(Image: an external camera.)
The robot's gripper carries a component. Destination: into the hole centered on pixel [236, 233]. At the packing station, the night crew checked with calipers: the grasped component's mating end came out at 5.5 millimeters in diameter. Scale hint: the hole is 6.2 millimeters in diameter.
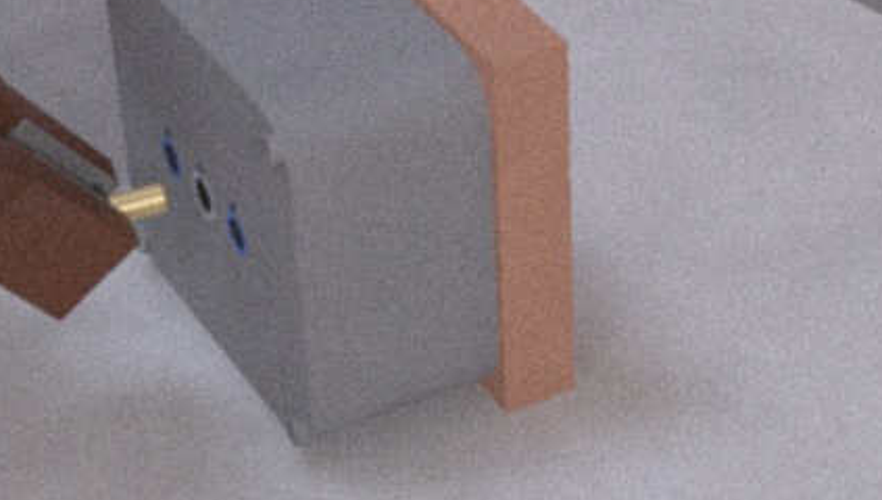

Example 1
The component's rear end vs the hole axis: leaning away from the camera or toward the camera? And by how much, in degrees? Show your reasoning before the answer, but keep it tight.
If it were straight, the component would be seen about 73° from end-on
It's seen about 86° from end-on
Its rear end leans 86 - 73 = 13° away from the camera, so its tip points toward the camera
Answer: away, 13°
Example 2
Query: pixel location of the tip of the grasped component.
(167, 196)
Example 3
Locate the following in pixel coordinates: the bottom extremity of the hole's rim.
(242, 250)
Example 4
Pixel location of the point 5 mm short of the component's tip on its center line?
(140, 203)
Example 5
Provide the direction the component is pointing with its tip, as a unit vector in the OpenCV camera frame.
[0.96, -0.25, 0.13]
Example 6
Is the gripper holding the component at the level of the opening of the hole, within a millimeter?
no
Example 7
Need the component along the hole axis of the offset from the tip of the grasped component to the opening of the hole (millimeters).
10.2 mm
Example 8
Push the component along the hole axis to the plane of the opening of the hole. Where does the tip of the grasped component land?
(218, 179)
